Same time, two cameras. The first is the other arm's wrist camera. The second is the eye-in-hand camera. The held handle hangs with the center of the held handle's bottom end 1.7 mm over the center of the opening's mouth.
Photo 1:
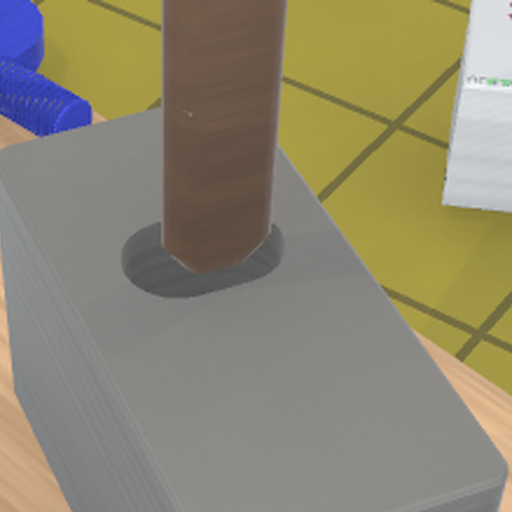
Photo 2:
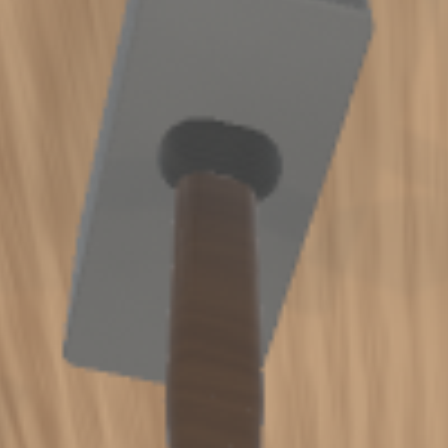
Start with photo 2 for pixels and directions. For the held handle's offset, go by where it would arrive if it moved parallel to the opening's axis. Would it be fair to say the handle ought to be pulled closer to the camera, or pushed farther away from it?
pulled
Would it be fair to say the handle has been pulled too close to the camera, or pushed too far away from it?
pushed
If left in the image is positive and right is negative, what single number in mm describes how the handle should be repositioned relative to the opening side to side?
-0.6 mm
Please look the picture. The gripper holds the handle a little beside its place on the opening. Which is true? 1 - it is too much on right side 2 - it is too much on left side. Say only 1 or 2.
2
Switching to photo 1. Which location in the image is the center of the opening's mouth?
[202, 251]
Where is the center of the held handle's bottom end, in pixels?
[215, 257]
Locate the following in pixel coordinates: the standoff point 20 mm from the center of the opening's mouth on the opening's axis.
[206, 121]
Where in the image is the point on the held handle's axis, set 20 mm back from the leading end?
[220, 126]
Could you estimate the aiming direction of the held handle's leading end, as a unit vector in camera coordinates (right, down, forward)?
[0.03, 0.61, 0.79]
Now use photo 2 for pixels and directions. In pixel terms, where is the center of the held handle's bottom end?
[216, 186]
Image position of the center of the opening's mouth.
[219, 163]
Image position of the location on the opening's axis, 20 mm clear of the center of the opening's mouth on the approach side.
[220, 222]
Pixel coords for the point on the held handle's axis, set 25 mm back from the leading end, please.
[215, 263]
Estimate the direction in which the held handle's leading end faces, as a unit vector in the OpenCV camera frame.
[0.00, -0.67, 0.74]
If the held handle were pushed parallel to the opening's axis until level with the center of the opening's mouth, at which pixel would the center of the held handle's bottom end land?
[216, 181]
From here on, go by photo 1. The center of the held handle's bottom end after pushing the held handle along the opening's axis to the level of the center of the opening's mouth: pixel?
[215, 267]
